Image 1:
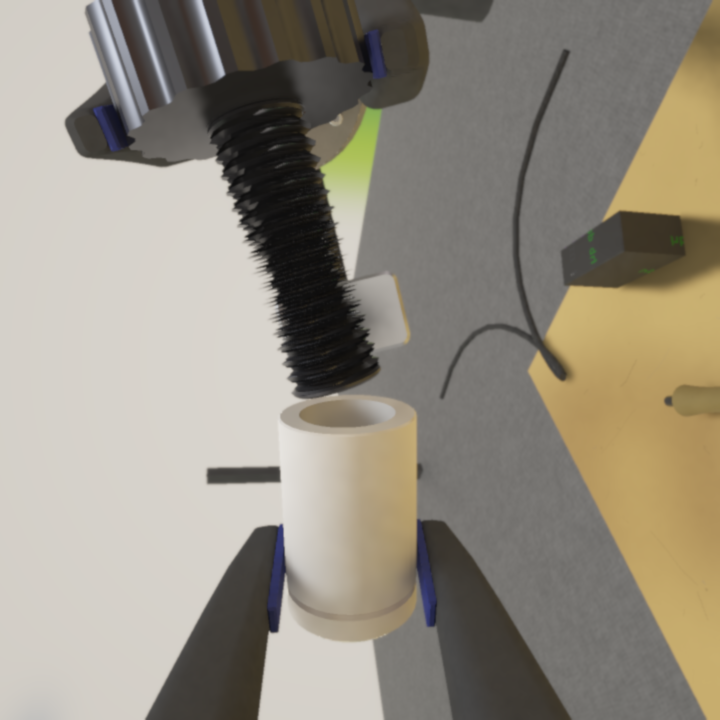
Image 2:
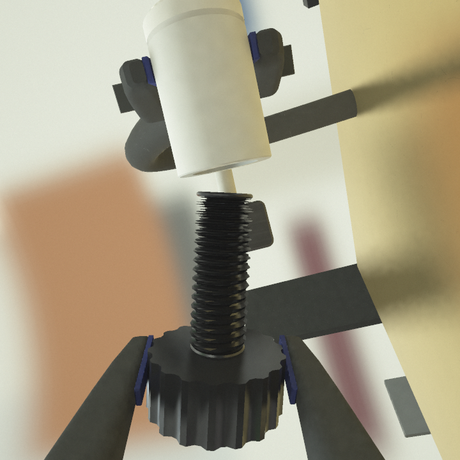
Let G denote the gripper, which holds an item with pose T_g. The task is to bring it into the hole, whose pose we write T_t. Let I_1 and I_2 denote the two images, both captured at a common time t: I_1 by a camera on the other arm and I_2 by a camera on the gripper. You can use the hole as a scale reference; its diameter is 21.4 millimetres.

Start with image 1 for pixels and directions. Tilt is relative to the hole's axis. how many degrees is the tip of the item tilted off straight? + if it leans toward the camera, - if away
+2°
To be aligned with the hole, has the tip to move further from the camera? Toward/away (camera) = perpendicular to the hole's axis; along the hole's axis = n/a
yes
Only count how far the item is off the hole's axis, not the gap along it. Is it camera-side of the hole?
Yes.
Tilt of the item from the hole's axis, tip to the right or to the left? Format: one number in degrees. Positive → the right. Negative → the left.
15
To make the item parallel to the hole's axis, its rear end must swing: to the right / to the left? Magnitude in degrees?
15° right
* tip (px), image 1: [337, 383]
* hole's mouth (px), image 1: [347, 412]
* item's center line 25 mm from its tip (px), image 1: [301, 267]
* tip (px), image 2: [224, 192]
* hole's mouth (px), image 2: [225, 167]
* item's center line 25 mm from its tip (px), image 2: [221, 265]
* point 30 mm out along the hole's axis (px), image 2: [244, 257]
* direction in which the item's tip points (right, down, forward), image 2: [0.05, -0.99, -0.10]
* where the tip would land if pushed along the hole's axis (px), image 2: [219, 169]
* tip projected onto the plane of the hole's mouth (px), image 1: [338, 419]
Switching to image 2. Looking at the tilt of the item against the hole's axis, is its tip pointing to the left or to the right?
right
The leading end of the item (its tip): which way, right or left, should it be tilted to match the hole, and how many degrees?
Left, 15°
